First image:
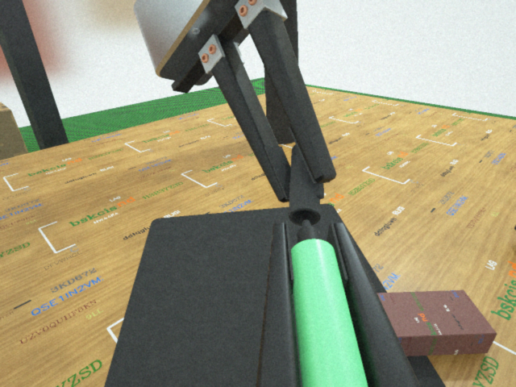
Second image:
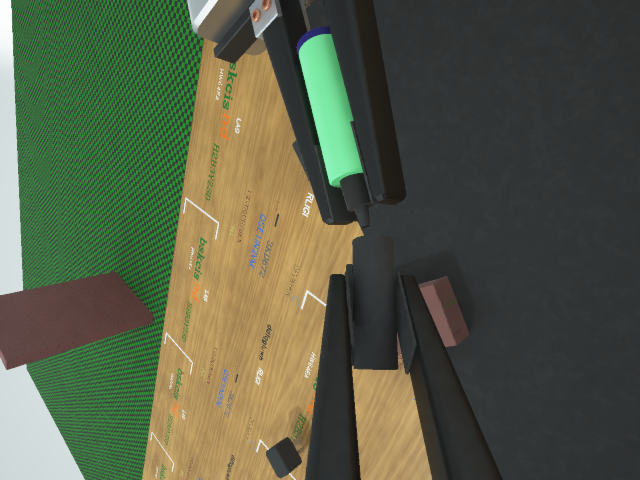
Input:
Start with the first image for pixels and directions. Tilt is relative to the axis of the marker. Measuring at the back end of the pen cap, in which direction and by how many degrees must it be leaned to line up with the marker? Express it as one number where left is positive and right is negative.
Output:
+8°

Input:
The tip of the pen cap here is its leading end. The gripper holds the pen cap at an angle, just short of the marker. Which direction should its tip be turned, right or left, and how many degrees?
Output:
Right, 8 degrees

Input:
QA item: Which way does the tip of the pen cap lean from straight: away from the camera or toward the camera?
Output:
The tip leans 12° away from the camera.

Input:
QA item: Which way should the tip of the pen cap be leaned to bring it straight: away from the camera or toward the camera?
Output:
The tip should be leaned 12° toward the camera.

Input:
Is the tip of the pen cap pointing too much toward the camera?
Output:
No

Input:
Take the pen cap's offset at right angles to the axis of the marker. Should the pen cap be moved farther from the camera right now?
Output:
No
